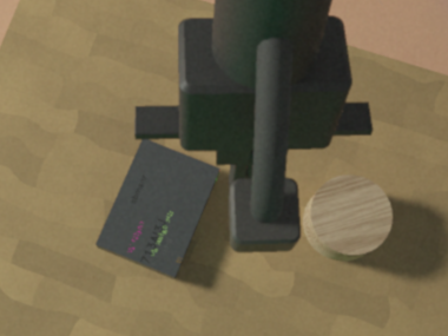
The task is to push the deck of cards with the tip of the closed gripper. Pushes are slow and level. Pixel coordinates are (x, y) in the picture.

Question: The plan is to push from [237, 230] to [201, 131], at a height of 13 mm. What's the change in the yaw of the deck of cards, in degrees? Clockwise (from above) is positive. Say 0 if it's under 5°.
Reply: -21
